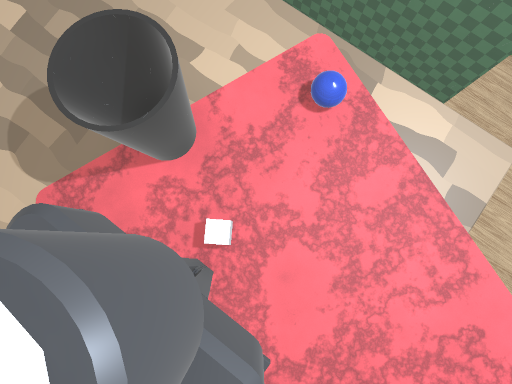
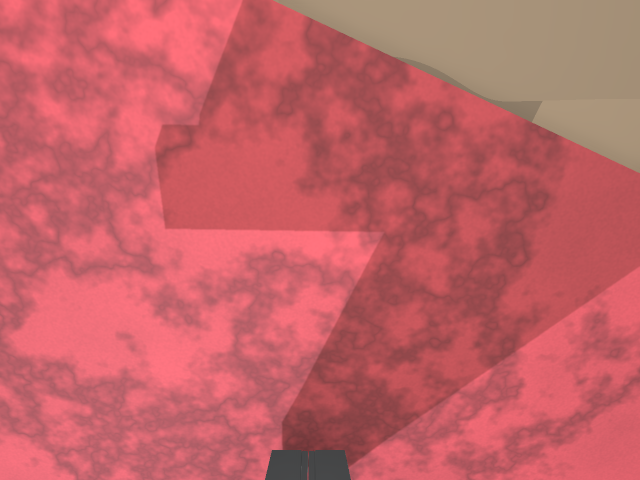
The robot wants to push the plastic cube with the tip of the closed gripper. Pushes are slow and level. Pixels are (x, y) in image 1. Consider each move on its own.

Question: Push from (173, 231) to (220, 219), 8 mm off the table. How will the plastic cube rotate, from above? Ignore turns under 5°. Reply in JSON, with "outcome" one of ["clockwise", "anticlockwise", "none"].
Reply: {"outcome": "clockwise"}

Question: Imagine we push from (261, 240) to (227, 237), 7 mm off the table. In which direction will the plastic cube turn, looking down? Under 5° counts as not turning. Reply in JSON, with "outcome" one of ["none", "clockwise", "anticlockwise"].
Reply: {"outcome": "clockwise"}

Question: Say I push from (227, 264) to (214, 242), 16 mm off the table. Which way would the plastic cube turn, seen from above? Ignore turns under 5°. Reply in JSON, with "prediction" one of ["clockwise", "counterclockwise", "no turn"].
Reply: {"prediction": "clockwise"}
